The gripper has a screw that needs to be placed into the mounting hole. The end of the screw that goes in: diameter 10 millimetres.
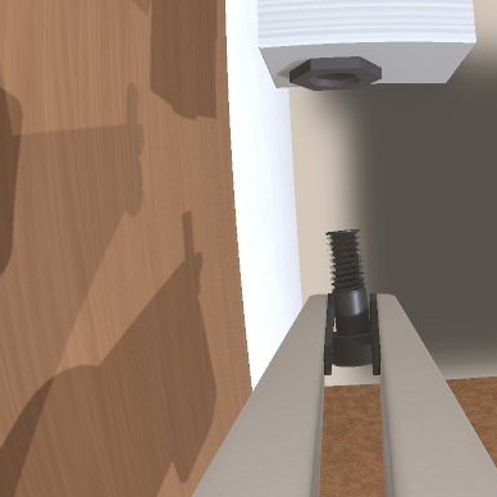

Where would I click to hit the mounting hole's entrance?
(335, 80)

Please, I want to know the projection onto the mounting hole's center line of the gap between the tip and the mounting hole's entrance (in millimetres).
43.3 mm

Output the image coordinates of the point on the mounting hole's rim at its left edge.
(315, 81)

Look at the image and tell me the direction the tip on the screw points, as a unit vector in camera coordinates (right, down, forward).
[-0.11, -0.99, -0.13]

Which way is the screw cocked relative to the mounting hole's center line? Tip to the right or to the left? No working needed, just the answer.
left

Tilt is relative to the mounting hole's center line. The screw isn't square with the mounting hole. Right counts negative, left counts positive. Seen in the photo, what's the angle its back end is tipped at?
-3.6°

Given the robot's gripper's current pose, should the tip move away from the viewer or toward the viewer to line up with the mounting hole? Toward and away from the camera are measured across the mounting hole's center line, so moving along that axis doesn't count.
away

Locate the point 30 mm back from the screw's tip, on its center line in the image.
(354, 338)

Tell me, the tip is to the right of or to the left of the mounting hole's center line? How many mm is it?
right, 0.1 mm

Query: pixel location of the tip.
(342, 230)

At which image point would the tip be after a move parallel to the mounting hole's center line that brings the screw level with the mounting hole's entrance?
(336, 77)

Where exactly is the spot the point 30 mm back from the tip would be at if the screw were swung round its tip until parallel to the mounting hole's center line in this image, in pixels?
(347, 338)

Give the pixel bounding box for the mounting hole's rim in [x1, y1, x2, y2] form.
[315, 74, 356, 85]

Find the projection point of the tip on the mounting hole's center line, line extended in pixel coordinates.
(342, 230)
